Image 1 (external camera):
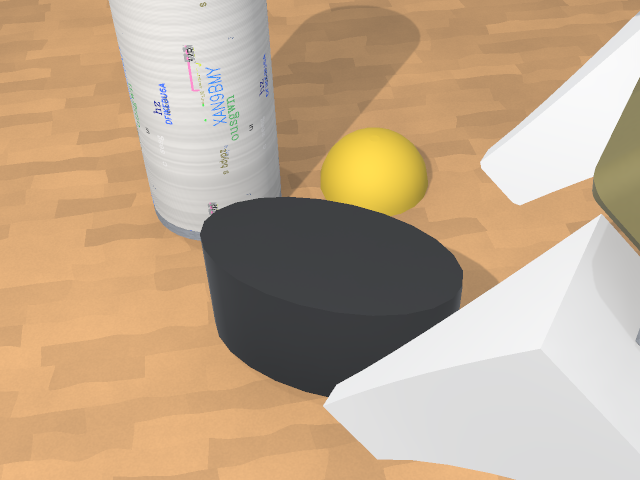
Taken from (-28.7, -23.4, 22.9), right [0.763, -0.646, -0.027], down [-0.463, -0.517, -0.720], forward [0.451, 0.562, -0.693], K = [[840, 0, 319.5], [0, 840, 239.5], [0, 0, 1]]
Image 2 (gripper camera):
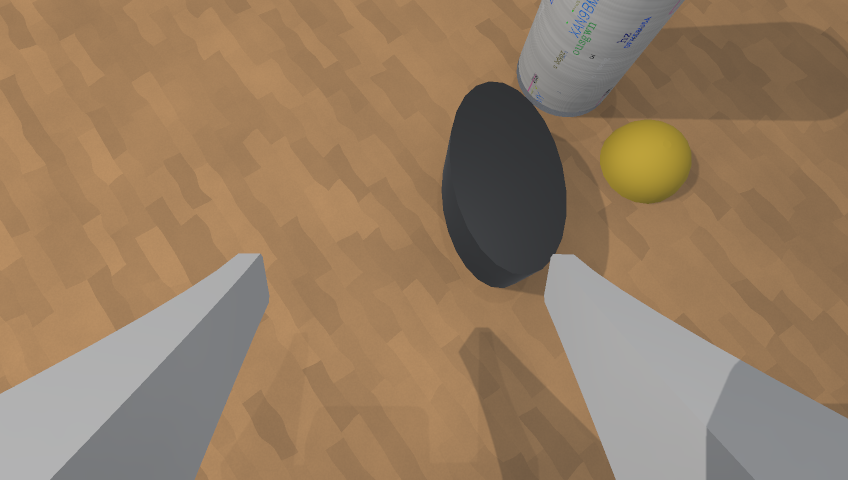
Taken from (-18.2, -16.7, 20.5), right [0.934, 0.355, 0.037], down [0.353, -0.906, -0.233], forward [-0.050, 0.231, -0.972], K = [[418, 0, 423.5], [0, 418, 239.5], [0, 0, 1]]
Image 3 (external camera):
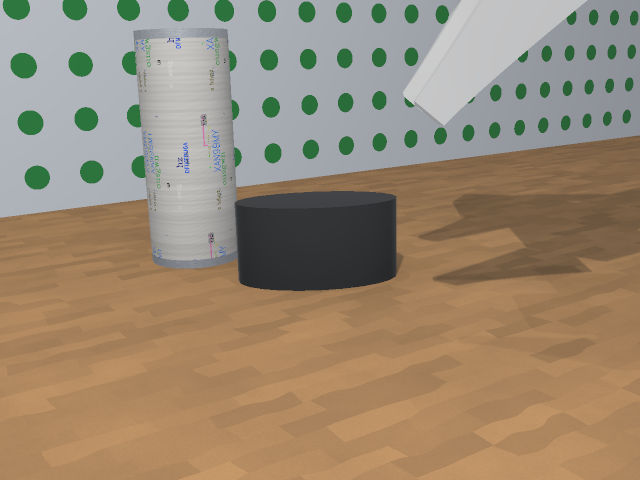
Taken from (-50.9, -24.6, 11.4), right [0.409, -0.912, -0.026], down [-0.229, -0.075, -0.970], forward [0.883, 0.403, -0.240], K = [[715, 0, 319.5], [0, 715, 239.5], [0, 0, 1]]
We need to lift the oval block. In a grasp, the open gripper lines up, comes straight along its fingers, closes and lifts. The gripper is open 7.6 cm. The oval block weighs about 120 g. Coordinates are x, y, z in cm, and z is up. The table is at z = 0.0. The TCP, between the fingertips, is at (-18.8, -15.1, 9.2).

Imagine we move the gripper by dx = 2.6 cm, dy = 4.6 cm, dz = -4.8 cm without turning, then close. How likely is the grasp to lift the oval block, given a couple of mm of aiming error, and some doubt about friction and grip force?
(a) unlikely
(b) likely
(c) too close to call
c

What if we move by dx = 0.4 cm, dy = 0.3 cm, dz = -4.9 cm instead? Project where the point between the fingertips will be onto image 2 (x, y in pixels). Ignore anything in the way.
(421, 291)

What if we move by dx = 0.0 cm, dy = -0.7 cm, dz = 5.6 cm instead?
(389, 264)
